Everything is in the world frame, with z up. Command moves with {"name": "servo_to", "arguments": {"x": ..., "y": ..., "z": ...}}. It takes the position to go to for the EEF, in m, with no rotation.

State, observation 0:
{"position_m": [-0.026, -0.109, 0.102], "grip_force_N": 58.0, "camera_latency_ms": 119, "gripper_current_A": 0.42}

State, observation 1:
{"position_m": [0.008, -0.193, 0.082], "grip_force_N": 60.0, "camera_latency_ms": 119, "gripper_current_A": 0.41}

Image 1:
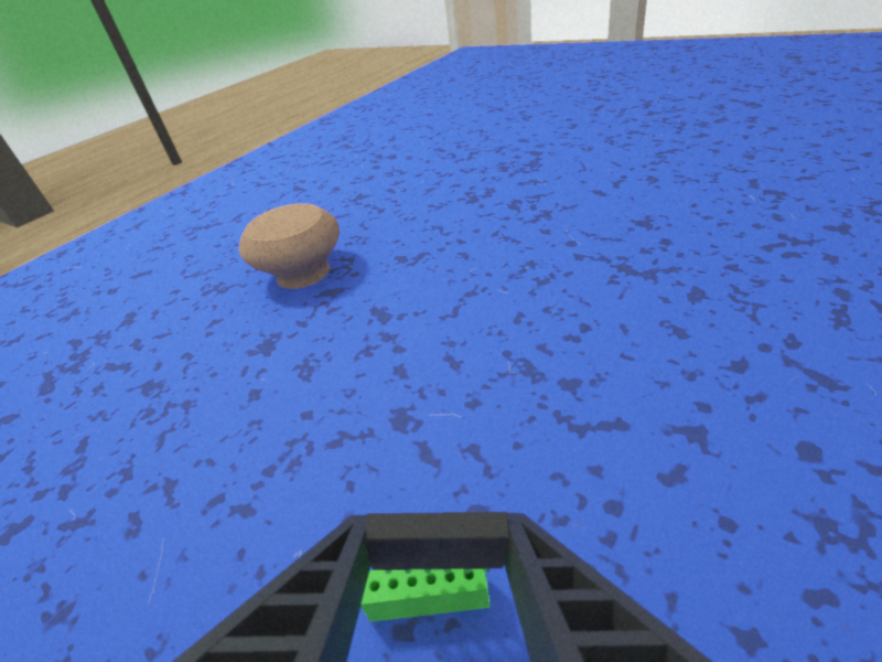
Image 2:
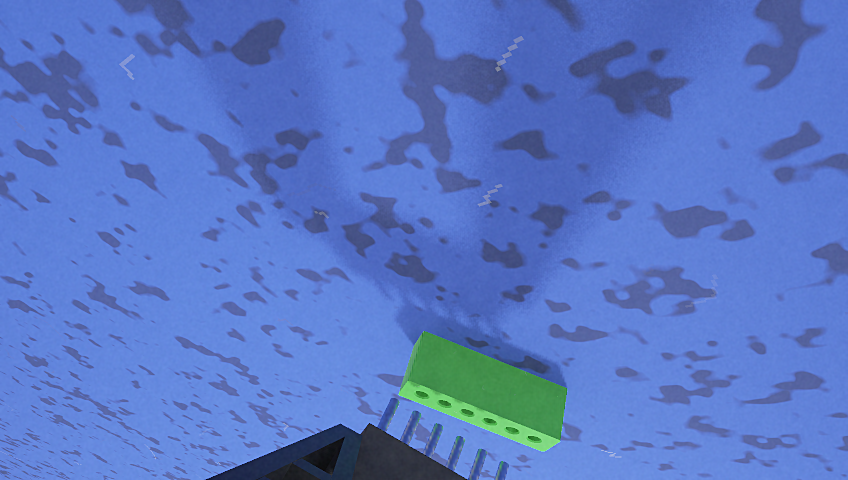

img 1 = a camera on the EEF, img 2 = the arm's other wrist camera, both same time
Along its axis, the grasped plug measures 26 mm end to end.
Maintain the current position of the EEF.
{"name": "servo_to", "arguments": {"x": 0.008, "y": -0.193, "z": 0.082}}
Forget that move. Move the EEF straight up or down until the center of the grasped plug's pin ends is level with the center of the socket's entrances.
{"name": "servo_to", "arguments": {"x": 0.008, "y": -0.193, "z": 0.077}}
